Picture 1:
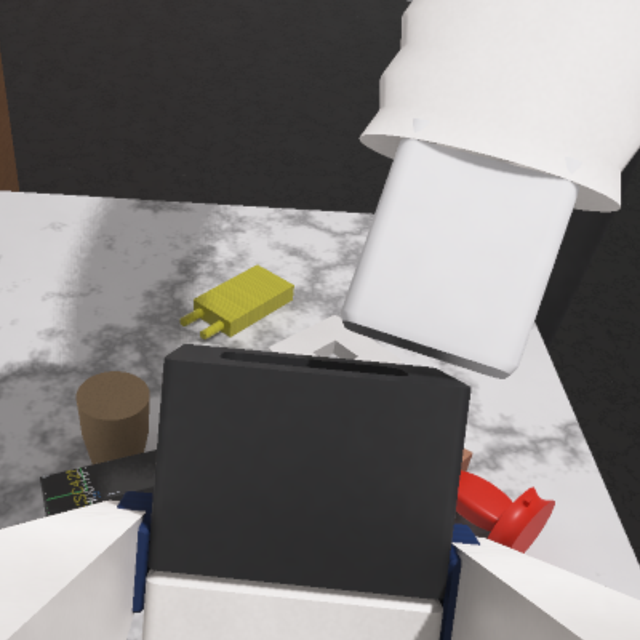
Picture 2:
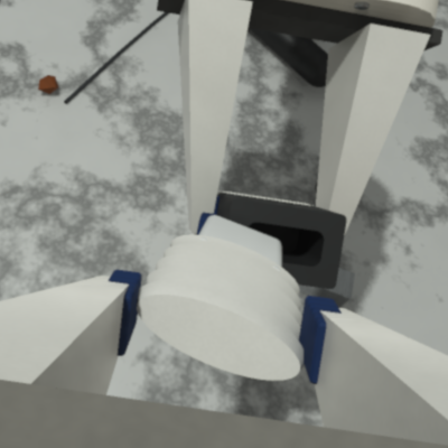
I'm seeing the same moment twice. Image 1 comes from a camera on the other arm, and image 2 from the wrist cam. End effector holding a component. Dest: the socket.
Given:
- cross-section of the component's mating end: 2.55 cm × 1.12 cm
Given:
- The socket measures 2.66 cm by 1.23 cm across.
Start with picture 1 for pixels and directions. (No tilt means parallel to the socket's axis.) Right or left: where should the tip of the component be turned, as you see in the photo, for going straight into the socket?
right

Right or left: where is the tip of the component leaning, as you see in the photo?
left

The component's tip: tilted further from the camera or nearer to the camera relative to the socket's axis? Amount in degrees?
Nearer, 11°

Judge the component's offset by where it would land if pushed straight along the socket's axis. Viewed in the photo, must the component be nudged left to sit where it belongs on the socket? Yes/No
Yes

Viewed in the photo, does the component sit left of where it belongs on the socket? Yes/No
No

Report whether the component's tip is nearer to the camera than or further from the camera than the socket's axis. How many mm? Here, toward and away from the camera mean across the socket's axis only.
Further, 3 mm

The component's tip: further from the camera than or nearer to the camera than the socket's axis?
Further

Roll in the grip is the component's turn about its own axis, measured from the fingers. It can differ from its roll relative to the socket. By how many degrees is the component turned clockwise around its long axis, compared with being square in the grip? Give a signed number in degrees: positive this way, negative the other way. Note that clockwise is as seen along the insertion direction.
+13

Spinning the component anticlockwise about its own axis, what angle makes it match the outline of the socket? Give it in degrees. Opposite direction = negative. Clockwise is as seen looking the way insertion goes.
+11

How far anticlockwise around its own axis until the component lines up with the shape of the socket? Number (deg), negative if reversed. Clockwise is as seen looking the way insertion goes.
+11
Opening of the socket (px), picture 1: (312, 363)
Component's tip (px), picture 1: (423, 350)
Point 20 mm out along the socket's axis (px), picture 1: (327, 222)
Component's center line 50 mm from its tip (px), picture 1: (536, 25)
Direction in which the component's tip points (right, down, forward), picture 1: [-0.33, 0.94, -0.03]
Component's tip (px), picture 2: (240, 241)
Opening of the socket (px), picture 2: (284, 244)
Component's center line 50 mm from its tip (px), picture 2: (226, 298)
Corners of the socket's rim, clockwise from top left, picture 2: (248, 220), (325, 232), (319, 267), (242, 257)
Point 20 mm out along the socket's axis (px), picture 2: (302, 255)
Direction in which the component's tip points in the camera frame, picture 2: [0.17, -0.15, 0.97]
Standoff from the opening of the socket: 3 mm
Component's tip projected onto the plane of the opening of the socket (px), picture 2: (238, 240)
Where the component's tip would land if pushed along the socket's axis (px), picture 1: (420, 373)

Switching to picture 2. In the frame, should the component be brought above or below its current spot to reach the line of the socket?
Below
